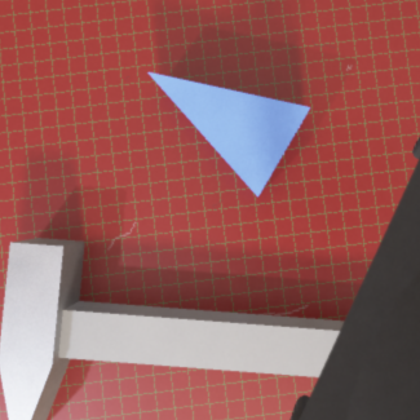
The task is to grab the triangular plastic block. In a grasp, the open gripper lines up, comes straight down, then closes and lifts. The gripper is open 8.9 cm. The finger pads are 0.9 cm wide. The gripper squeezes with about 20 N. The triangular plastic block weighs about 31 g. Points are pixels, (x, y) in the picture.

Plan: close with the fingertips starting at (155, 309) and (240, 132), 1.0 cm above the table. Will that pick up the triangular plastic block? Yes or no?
No
